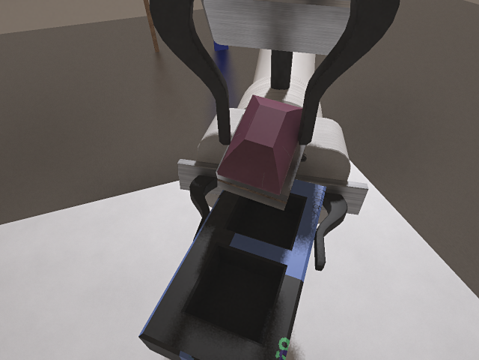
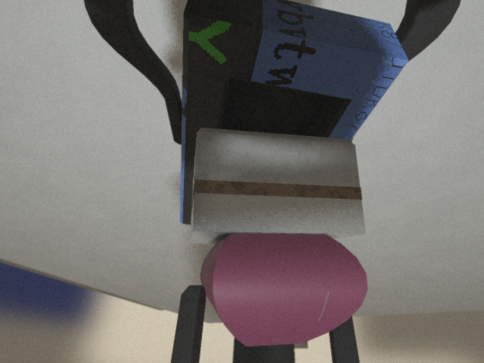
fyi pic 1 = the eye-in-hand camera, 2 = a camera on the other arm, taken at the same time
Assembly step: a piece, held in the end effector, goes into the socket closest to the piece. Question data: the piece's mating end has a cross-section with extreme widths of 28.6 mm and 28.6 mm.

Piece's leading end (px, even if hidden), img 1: (262, 172)
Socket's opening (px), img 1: (267, 212)
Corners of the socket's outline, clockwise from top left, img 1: (248, 183), (304, 198), (290, 248), (225, 227)
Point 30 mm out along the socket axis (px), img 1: (270, 164)
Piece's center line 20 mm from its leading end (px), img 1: (264, 148)
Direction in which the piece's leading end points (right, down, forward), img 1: [0.04, 0.42, 0.91]
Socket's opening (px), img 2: (272, 133)
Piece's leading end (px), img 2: (259, 159)
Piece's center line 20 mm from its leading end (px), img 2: (261, 252)
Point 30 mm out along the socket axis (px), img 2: (275, 232)
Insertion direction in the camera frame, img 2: [0.04, -0.82, 0.58]
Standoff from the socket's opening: 16.8 mm
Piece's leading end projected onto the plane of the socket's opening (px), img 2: (260, 108)
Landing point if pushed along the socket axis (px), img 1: (261, 197)
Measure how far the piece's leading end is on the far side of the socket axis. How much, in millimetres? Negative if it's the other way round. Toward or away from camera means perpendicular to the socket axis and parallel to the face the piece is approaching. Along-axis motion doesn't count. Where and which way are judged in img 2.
-9.0
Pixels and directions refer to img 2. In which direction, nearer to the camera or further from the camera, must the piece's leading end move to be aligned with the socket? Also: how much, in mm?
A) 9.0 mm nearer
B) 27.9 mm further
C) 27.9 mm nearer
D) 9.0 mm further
D
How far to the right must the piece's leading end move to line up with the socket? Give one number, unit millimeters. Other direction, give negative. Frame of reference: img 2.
3.3
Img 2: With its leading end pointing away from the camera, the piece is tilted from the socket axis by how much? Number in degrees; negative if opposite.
-19
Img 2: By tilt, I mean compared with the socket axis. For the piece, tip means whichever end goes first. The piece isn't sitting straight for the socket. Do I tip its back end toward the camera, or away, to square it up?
Toward
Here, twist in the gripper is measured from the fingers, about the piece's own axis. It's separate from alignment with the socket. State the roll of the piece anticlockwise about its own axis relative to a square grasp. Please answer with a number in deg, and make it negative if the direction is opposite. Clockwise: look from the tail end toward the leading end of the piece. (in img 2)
-20
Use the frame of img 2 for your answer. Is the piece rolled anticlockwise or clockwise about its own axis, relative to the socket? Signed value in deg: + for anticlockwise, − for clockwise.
0
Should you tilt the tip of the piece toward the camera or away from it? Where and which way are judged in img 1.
toward
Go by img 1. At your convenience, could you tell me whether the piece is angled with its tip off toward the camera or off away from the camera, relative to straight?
Away
